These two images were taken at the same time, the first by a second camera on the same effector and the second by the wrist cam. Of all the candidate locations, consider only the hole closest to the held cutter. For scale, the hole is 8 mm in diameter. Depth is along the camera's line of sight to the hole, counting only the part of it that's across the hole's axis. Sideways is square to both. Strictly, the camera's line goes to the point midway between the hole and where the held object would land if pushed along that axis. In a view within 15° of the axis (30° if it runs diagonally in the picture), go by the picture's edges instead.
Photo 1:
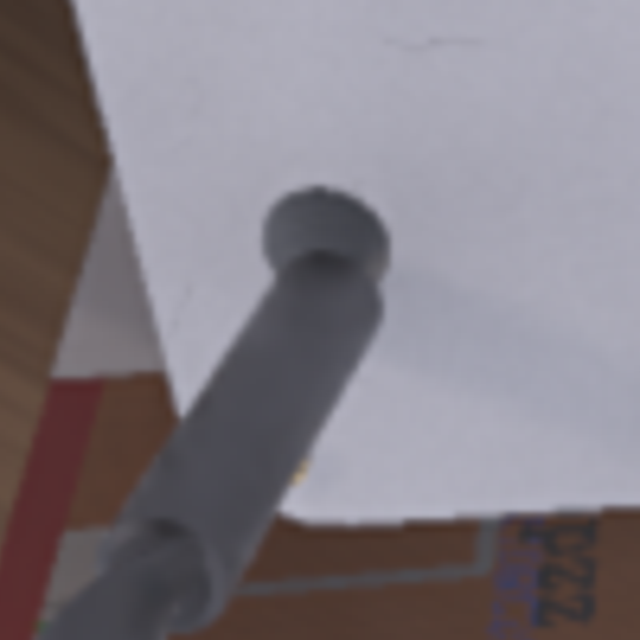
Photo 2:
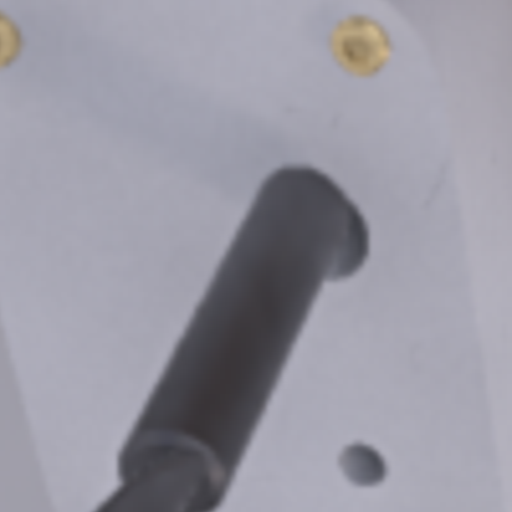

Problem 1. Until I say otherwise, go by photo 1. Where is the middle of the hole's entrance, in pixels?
[326, 245]
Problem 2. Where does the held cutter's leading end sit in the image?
[330, 298]
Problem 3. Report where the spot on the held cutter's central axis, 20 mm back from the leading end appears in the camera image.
[249, 432]
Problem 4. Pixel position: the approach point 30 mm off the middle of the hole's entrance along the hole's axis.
[260, 492]
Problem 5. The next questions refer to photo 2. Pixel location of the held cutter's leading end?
[306, 203]
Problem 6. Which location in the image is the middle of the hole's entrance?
[319, 232]
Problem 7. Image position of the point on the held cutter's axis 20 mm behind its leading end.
[241, 335]
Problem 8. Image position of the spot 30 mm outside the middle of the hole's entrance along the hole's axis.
[169, 402]
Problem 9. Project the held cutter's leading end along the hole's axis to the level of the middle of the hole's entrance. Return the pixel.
[313, 196]
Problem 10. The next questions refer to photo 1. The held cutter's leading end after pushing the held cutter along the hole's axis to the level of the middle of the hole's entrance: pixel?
[333, 287]
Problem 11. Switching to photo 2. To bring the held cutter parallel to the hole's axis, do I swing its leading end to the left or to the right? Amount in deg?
Right, 7.7 degrees
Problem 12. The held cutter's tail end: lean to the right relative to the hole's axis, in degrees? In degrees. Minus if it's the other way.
7.7
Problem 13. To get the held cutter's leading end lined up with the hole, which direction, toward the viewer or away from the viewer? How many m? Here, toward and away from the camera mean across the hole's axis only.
Away, 0.0021 m
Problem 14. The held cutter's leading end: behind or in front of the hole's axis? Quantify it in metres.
In front, 0.0021 m
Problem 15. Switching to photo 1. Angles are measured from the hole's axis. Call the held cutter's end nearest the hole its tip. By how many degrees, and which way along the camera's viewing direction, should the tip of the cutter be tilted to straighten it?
2.8° toward the camera
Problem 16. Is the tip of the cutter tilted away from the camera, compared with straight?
Yes
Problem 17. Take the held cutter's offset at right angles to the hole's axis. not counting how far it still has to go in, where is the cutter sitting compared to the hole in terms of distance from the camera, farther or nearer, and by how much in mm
farther, 2.7 mm
